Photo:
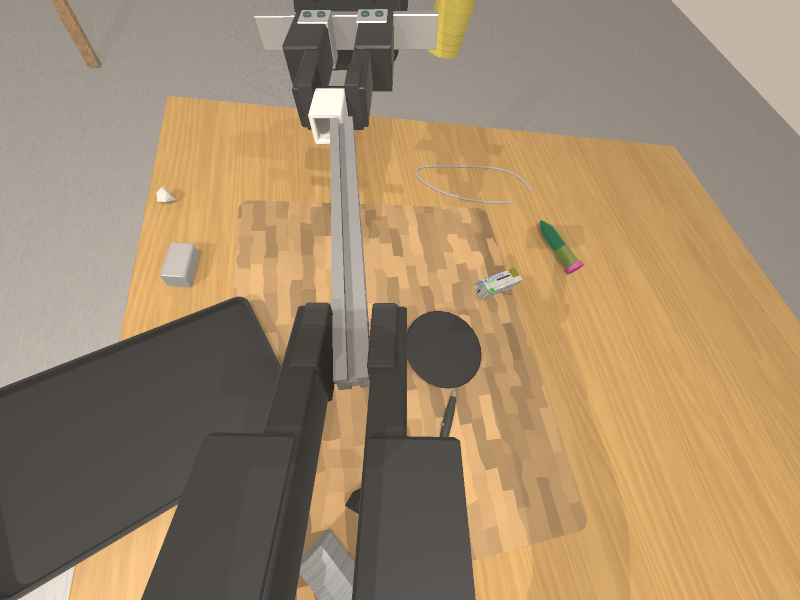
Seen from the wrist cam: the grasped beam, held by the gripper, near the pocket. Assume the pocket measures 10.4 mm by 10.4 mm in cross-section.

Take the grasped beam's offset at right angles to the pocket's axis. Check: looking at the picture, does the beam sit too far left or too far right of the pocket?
Too far right

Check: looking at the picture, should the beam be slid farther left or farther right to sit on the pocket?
Farther left

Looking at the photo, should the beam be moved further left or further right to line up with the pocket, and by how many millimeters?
Further left, 6 mm

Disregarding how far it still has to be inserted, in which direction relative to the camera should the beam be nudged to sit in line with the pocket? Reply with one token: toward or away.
away

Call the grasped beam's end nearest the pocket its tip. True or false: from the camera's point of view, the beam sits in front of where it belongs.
True

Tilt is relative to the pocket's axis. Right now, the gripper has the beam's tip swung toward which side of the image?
Left
